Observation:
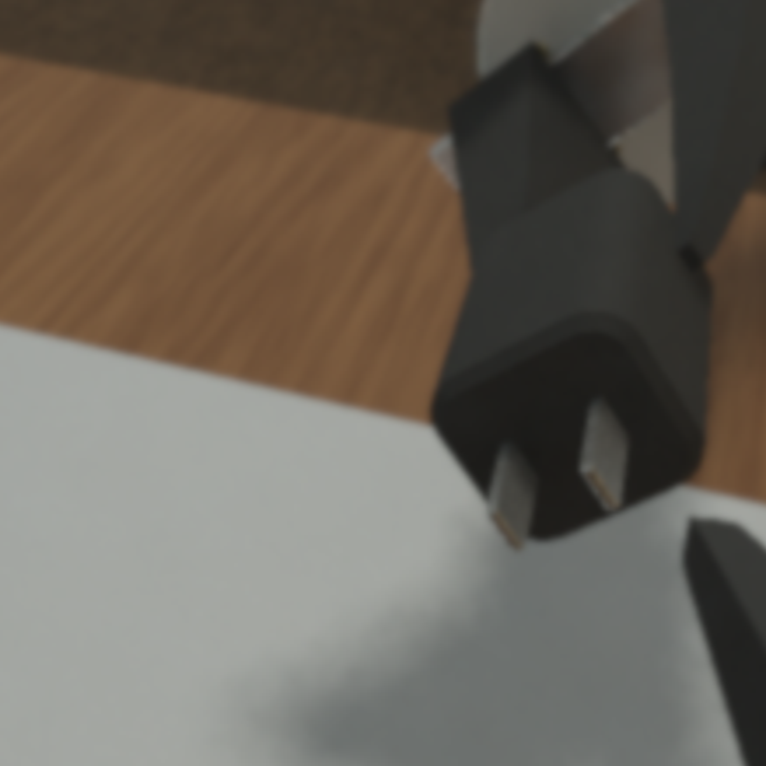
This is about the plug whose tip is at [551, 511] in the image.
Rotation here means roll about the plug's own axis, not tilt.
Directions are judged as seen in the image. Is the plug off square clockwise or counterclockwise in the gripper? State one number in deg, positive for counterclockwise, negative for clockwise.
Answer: -6
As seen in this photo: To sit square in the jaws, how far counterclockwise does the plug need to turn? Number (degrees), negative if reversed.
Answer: 6
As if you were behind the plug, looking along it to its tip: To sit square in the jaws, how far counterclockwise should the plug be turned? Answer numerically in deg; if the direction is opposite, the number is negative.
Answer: -6
